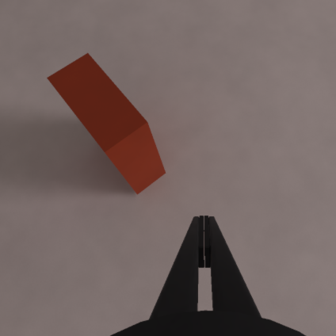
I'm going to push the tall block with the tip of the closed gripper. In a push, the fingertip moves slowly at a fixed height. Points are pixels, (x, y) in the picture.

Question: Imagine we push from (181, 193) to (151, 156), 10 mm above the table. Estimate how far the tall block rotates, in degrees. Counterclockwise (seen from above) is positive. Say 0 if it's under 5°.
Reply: 12
